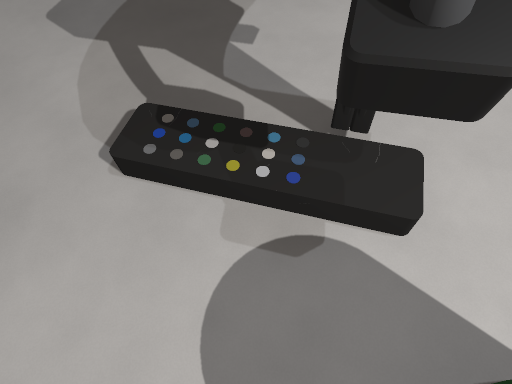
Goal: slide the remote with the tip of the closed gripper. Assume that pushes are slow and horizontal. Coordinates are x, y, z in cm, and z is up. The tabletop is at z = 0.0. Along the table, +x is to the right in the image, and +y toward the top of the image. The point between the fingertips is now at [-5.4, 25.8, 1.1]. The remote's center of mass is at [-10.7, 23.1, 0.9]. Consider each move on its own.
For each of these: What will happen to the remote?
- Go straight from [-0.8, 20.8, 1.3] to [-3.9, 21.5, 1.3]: It slides along with almost no turn.
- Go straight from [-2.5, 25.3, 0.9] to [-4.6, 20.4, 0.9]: It slides, and turns clockwise by about 20° (seen from above).
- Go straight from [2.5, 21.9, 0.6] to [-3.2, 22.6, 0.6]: It slides along with almost no turn.
